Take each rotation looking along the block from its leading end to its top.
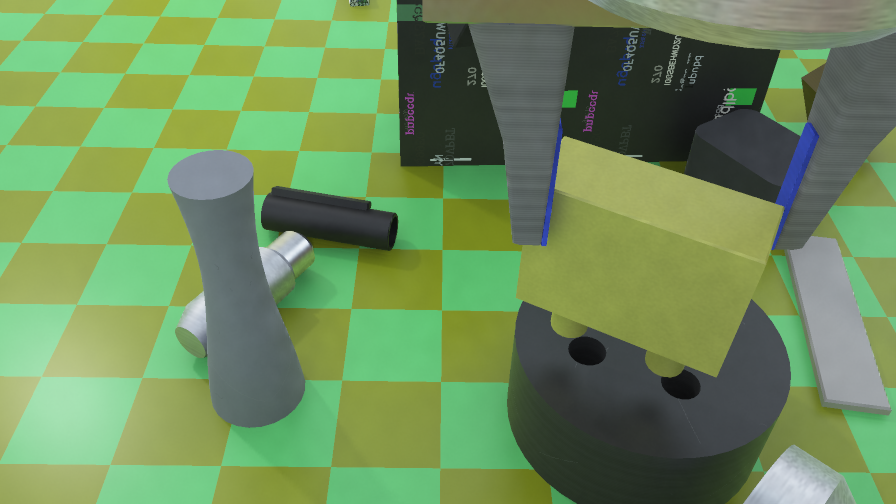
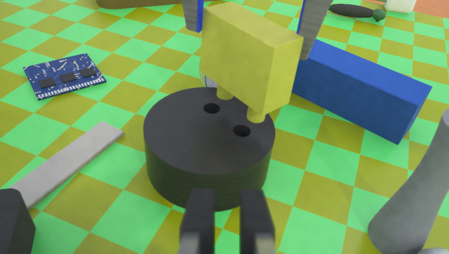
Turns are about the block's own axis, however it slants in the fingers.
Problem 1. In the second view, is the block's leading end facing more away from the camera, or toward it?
Away

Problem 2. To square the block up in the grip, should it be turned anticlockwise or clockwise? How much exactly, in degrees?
Clockwise, 28 deg

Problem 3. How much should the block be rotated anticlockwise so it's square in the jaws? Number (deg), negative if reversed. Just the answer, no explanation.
-28
